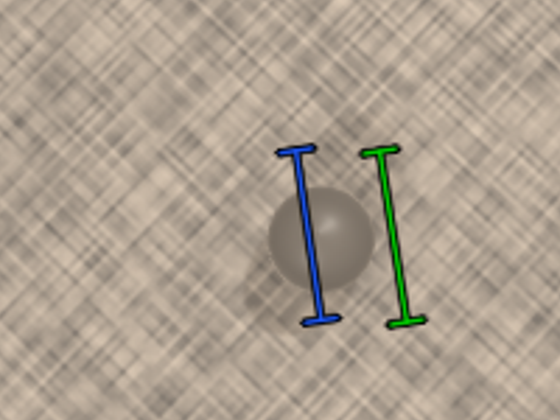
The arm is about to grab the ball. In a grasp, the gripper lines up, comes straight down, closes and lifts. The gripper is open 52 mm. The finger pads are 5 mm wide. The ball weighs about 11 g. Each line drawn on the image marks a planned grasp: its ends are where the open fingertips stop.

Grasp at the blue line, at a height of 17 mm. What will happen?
It's held firmly, and lifts cleanly.
